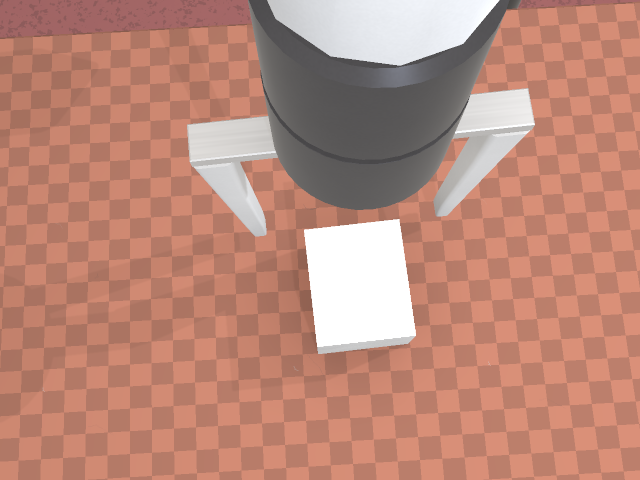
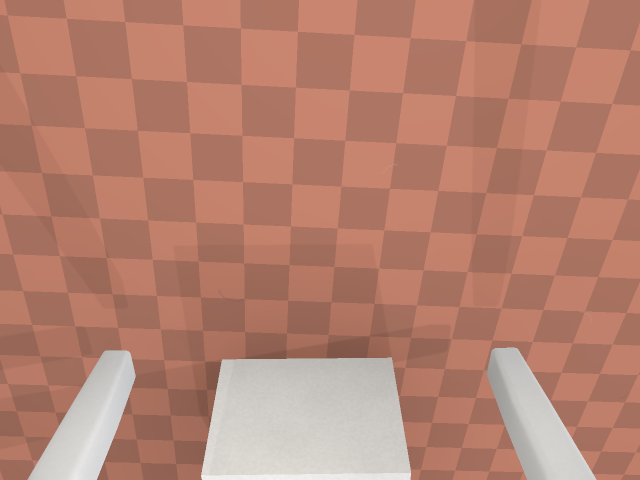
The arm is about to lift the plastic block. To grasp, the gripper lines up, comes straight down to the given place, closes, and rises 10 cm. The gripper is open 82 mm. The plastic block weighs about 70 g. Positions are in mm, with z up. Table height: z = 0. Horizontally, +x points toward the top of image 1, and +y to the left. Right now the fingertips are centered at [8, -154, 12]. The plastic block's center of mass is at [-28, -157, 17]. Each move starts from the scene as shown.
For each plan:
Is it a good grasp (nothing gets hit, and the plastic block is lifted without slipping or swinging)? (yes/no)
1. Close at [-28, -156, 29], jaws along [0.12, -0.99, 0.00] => yes
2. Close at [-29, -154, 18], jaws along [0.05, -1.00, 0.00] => yes
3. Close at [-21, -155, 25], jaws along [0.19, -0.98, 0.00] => yes
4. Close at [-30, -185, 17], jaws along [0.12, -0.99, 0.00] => no
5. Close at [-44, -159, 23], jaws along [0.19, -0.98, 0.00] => yes
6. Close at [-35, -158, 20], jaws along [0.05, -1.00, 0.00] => yes
